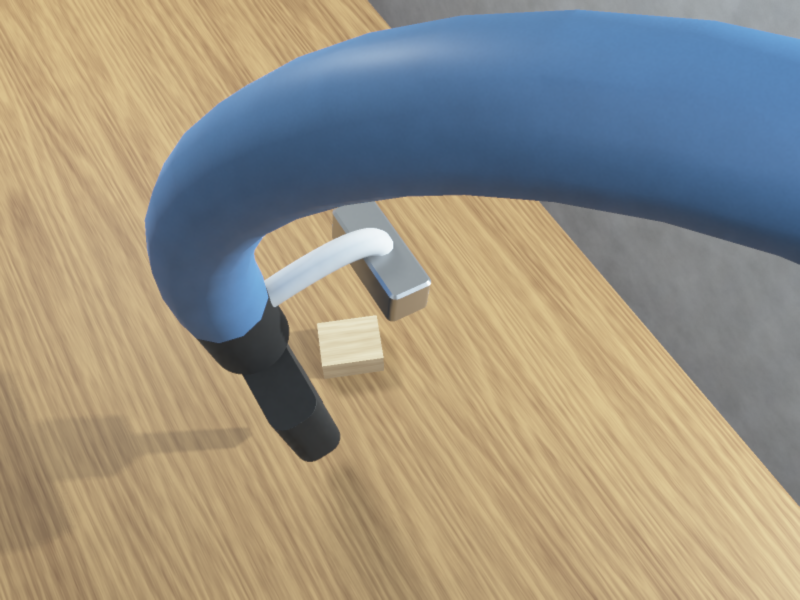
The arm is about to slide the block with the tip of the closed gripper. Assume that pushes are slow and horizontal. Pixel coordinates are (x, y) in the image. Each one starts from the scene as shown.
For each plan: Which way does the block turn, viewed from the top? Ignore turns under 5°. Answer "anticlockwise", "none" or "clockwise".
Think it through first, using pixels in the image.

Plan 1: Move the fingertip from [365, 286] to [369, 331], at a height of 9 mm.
Center of mass: [350, 347]
Looking along the push, its line passes 14 mm left of the center of mass.
Pushing on the left turns it clockwise.
Answer: clockwise

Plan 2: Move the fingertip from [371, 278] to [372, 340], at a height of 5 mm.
Center of mass: [350, 347]
Looking along the push, its line passes 15 mm left of the center of mass.
Pushing on the left turns it clockwise.
Answer: clockwise
